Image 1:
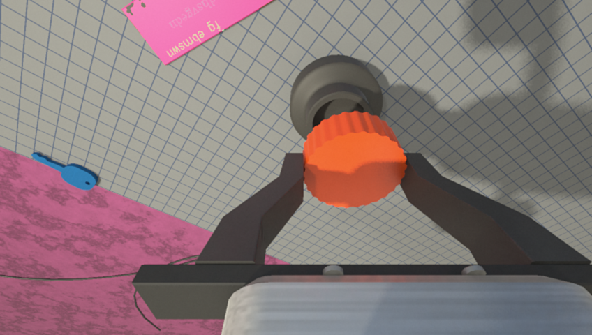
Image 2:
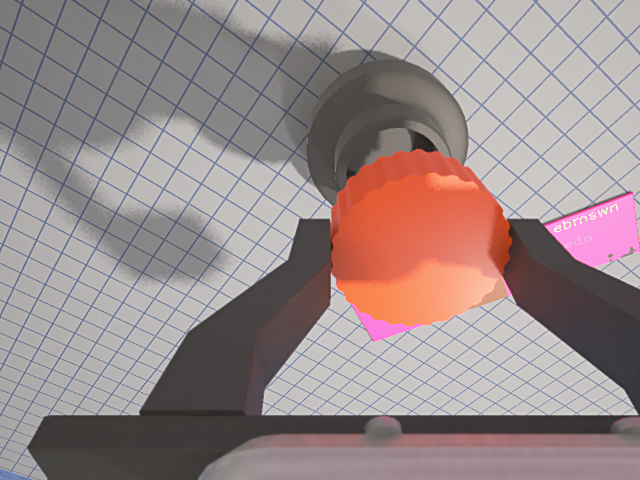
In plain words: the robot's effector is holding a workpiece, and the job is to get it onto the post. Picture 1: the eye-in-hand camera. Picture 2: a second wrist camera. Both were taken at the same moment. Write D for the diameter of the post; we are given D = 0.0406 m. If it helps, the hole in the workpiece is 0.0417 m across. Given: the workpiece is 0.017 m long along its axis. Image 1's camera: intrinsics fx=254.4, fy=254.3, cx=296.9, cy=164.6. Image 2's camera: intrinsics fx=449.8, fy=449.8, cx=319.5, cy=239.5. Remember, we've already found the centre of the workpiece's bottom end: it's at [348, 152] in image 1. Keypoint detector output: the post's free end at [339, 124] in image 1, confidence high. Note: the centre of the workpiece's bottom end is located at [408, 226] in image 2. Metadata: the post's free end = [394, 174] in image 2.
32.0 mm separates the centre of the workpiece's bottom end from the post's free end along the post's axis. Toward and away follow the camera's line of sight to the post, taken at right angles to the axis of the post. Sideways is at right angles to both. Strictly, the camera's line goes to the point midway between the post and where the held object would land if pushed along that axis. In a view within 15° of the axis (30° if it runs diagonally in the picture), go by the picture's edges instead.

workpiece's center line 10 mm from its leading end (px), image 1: [351, 165]
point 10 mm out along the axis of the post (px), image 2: [398, 187]
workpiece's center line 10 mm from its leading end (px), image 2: [415, 244]
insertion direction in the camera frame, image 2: [0.00, -0.54, 0.84]
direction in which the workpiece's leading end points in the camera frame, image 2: [0.00, -0.50, 0.86]
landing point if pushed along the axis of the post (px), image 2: [393, 179]
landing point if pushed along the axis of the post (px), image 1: [340, 121]

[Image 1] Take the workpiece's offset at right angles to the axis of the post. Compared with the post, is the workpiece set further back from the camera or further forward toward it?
Further forward

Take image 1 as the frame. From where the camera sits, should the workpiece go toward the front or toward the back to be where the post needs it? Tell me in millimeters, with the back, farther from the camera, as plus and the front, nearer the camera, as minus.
+1.5 mm

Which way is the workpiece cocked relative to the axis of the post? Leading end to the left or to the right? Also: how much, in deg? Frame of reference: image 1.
right, 1°

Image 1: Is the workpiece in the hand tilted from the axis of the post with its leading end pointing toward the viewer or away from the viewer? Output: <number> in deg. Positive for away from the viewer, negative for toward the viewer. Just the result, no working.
-2

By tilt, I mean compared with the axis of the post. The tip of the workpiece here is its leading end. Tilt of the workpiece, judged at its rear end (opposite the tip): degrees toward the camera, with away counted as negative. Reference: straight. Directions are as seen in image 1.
-2°
